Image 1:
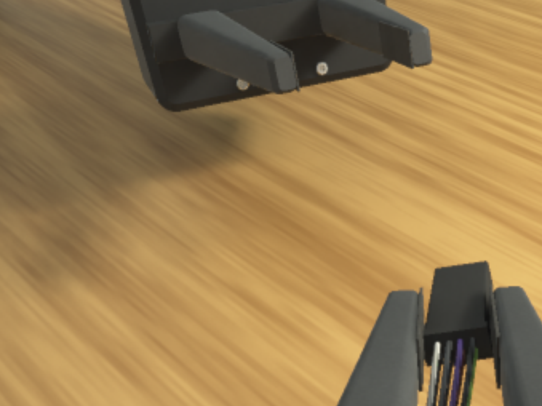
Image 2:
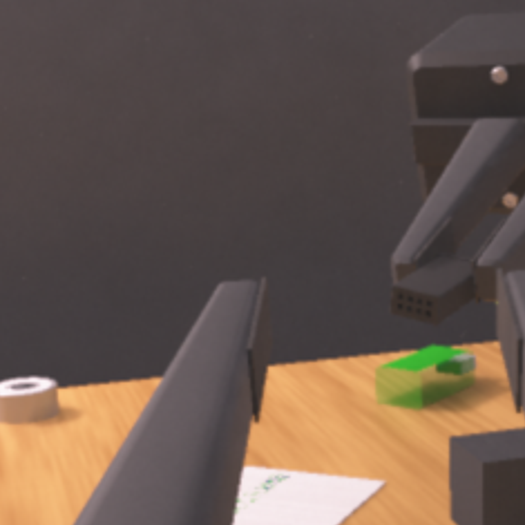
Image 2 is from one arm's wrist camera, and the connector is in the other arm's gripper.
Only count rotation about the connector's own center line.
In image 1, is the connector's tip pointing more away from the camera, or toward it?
Away
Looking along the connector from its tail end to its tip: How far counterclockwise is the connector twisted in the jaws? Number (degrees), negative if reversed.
+9.6
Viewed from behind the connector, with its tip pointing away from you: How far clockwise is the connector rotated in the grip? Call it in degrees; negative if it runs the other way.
-9.6
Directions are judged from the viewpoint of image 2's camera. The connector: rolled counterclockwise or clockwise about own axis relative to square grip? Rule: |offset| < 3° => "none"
Clockwise
